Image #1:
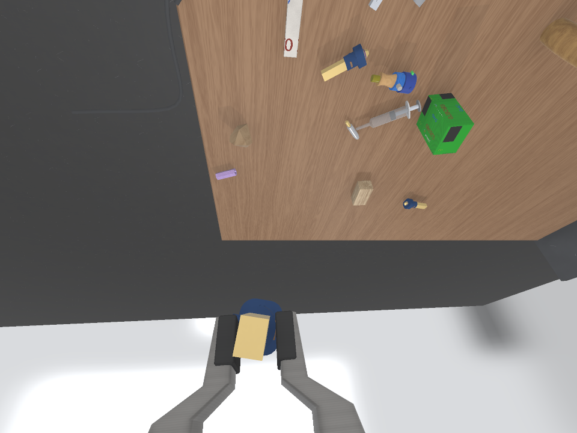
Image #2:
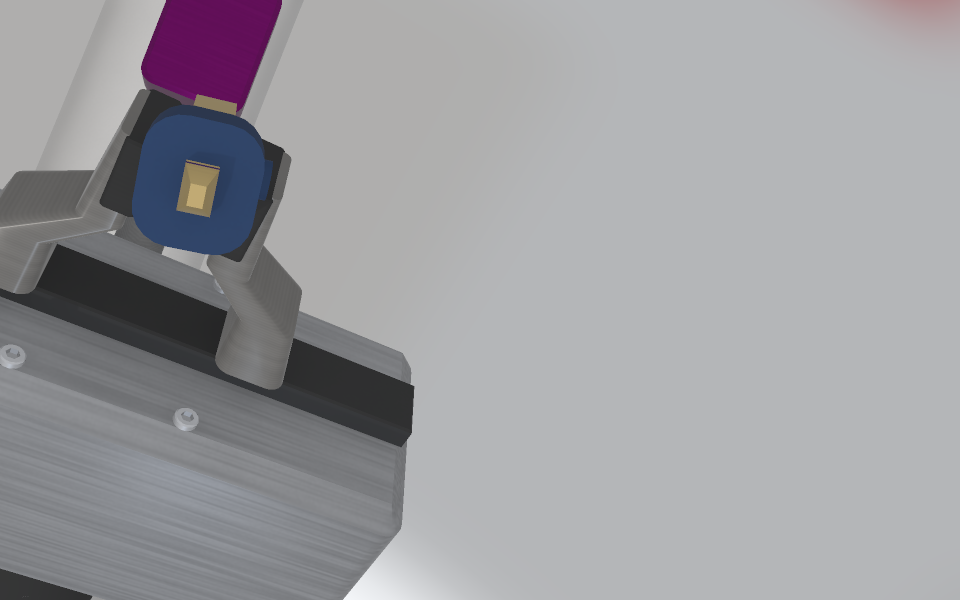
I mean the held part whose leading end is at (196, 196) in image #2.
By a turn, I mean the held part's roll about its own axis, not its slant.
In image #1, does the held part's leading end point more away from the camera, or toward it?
Away

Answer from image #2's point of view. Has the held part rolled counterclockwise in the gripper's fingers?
Yes

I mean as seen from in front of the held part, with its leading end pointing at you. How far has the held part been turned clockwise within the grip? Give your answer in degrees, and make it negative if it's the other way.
-12.1

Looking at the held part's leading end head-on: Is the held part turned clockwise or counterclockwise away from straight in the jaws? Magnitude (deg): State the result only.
12.1 degrees counterclockwise

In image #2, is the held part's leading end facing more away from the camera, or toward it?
Toward

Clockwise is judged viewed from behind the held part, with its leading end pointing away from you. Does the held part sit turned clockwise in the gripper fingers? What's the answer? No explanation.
Yes
